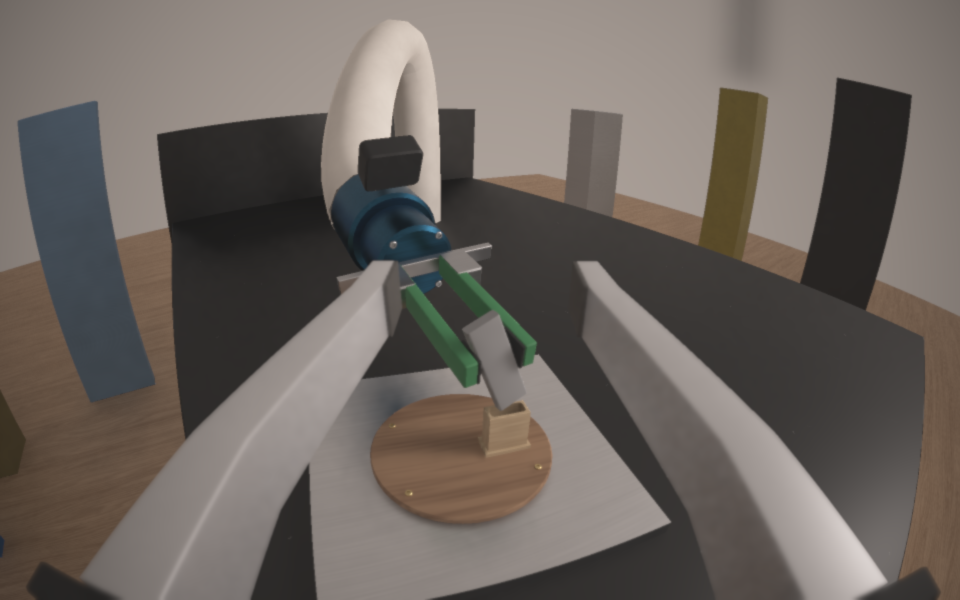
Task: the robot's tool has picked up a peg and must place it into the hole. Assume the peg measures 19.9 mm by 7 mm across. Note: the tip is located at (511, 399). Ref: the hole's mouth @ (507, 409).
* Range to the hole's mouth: 26.5 cm
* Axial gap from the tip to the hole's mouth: 5.1 mm
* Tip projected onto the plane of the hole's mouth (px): (510, 405)
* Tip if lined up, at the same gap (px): (507, 402)
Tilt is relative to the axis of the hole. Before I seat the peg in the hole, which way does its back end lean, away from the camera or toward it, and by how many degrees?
Toward the camera, by 9.4 degrees.
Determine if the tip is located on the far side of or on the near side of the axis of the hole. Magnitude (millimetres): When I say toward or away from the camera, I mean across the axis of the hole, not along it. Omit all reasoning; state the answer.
Far side, 3.8 mm
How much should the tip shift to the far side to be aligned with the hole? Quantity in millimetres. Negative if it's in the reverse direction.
-3.8
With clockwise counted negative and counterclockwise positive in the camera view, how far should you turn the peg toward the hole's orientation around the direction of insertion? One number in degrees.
-12.3°
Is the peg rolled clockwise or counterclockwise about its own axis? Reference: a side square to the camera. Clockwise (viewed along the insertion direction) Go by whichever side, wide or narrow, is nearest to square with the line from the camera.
Counterclockwise
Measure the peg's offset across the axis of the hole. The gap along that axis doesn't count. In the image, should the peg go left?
Yes
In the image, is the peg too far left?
No
